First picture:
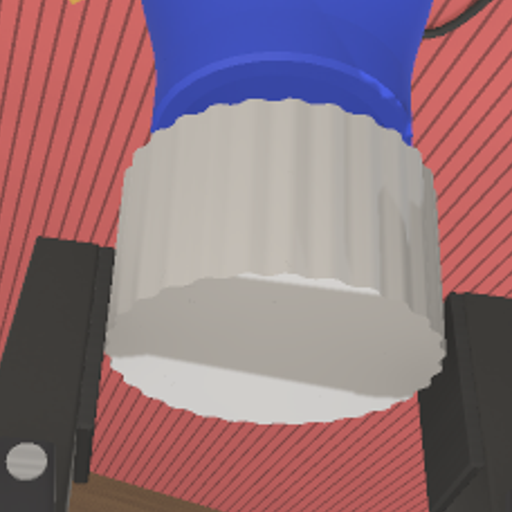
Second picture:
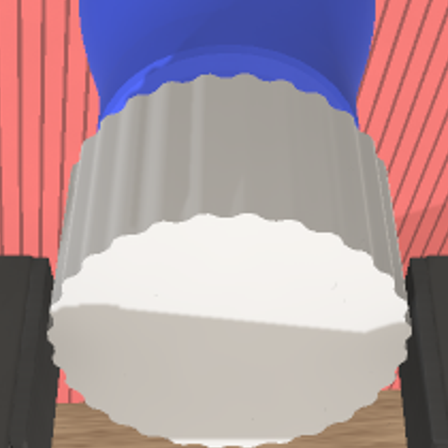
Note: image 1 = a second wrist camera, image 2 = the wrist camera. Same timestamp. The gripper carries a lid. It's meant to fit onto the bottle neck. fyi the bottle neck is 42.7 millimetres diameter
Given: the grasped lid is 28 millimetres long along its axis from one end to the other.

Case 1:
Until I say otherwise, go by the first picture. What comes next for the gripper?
It's lined up and straight, so push it straight on.
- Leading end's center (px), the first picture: [279, 203]
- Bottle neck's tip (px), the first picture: [281, 150]
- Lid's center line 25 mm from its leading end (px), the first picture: [274, 343]
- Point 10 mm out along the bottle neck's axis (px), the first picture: [279, 200]
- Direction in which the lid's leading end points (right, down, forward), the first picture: [0.03, -0.89, 0.46]
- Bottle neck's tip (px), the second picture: [228, 162]
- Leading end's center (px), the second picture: [229, 207]
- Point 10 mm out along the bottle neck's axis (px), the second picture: [228, 204]
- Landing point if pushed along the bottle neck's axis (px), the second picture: [228, 162]
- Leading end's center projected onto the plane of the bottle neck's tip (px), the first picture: [280, 150]
